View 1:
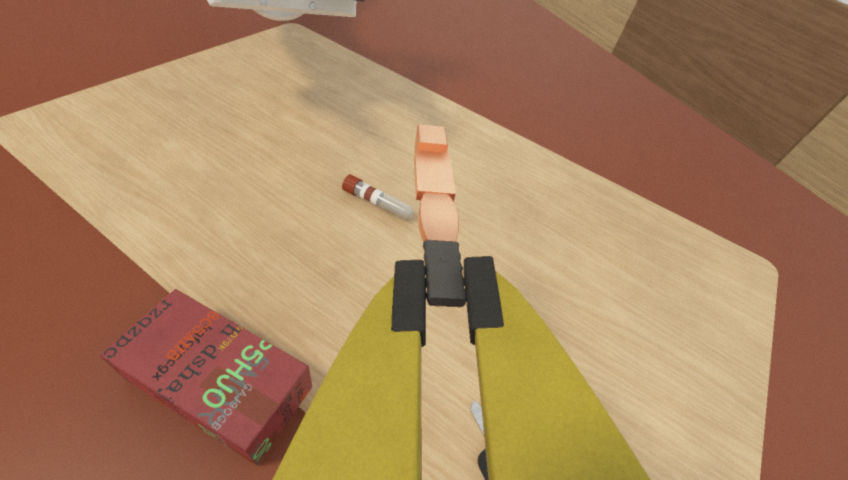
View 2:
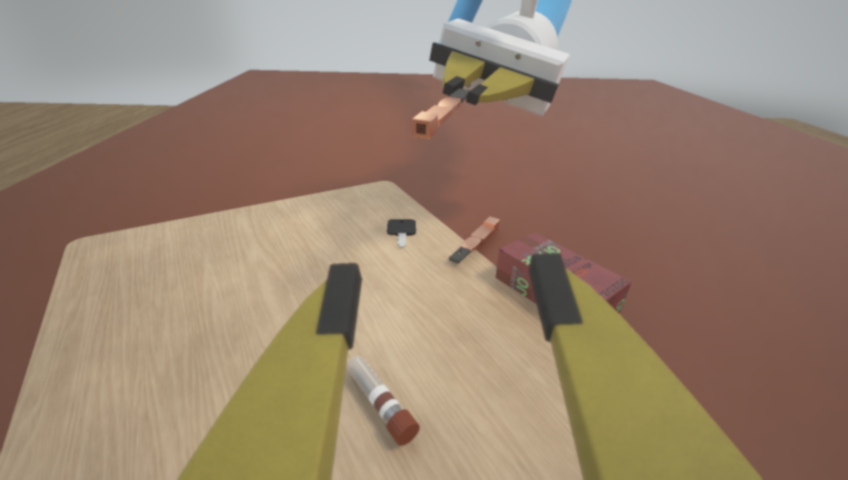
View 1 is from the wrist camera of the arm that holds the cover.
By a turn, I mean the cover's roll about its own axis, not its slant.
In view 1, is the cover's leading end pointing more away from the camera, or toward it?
away

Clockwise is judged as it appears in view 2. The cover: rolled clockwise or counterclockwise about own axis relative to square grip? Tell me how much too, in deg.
12° counterclockwise

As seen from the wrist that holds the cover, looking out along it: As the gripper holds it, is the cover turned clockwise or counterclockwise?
clockwise

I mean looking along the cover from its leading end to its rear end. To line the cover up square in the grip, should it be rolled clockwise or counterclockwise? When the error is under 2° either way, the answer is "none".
clockwise
